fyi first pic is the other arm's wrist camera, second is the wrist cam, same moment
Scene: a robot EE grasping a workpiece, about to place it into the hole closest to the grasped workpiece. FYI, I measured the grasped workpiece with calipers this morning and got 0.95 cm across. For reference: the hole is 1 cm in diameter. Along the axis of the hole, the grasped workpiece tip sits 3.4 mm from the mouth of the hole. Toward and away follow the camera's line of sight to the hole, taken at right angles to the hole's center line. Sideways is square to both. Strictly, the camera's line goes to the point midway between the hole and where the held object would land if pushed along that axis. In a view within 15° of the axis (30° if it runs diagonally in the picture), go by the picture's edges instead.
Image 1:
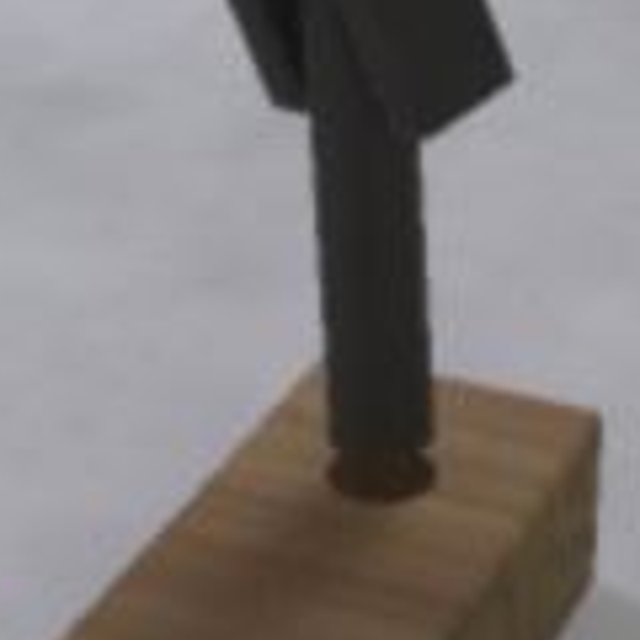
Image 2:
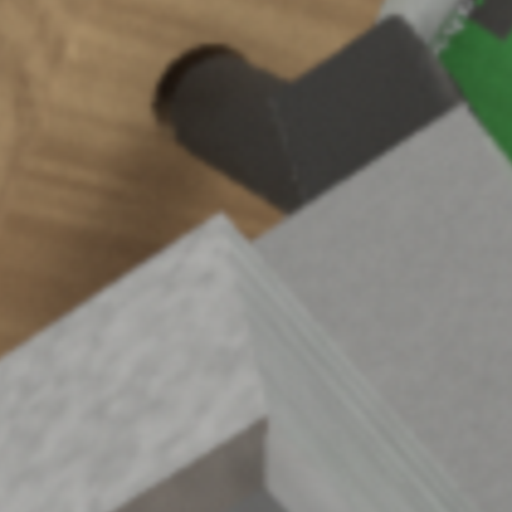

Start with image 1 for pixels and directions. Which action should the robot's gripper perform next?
Swing the workpiece's back end 3° right and 14° toward the camera, pivoting on its tip. Then guide it straight in.
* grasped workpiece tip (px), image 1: (382, 439)
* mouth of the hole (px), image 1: (382, 473)
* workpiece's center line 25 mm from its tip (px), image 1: (366, 160)
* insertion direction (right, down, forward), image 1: [-0.01, 0.89, 0.45]
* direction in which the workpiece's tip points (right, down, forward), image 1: [0.05, 0.97, 0.22]
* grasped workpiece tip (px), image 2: (222, 110)
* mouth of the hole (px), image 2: (203, 95)
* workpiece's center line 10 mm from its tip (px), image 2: (272, 137)
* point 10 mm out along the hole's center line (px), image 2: (259, 147)
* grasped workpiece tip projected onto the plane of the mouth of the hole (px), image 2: (204, 93)
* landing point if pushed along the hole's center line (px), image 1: (382, 472)
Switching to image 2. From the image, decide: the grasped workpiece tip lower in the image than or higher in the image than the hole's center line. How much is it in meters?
higher, 0.0002 m
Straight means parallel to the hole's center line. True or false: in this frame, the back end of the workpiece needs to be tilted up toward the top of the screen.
False
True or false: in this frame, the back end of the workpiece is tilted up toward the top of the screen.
True
